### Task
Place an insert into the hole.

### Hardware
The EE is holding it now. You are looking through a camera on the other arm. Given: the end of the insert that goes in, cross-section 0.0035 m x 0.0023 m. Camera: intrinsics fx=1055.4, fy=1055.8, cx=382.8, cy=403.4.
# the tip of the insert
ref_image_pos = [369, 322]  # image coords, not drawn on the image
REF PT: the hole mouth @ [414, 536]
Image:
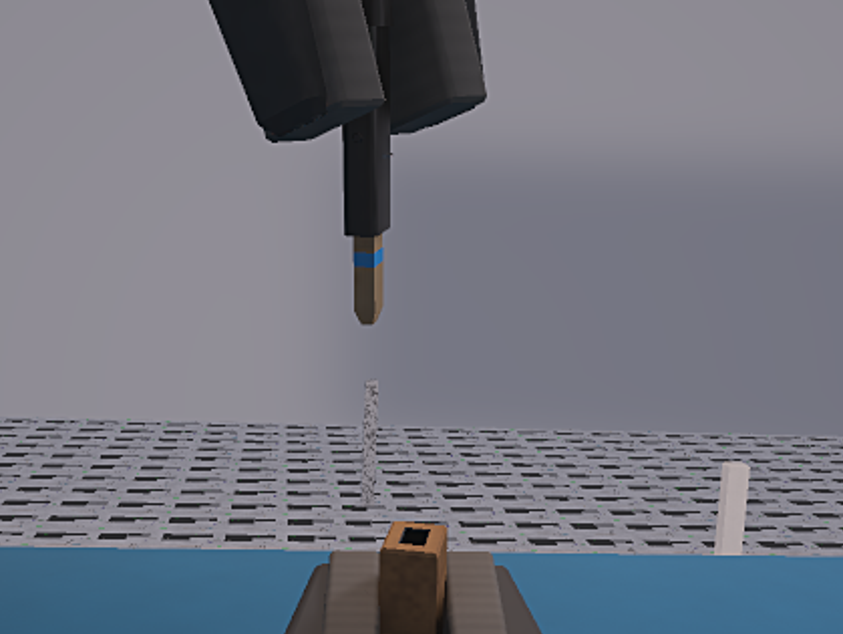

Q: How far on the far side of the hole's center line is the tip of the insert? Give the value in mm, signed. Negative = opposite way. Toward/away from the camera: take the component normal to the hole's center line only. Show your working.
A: Tip at [369, 322], hole at [414, 536]
Gap along the axis ≈ 25.5 mm
Pushed straight in, it lands at [366, 531]
Its miss has a component of 4.4 px to the far side
Scale that way ≈ 3.78 px/mm
Offset = 4.4 / 3.78 = 1.2 mm
Answer: +1.2
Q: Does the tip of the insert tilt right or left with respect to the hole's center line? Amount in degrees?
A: right, 1 degree
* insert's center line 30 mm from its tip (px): [365, 34]
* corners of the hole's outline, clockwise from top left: [405, 527], [428, 530], [423, 545], [399, 542]
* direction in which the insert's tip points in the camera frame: [0.01, 0.94, 0.33]
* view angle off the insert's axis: 75 degrees
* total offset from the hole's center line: 5.8 mm
